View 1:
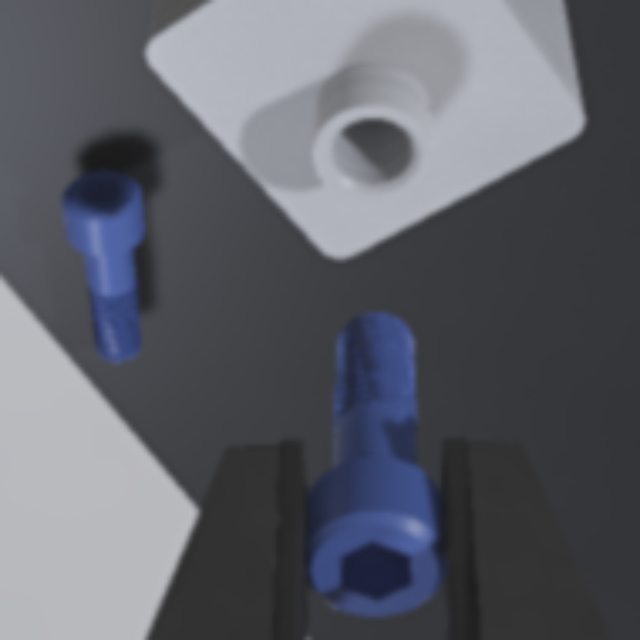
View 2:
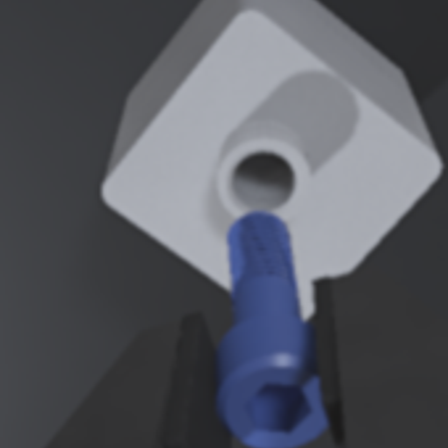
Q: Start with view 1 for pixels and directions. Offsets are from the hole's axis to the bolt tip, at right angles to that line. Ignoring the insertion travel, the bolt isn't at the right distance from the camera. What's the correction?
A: Bring it closer to the camera.

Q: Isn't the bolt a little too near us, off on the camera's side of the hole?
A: No

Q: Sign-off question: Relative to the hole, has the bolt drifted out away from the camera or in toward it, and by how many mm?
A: Out away from the camera, 3.6 mm

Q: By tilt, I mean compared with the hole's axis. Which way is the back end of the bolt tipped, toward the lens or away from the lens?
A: Toward the lens

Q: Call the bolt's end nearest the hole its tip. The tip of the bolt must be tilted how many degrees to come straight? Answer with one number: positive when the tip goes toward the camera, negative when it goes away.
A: +8°
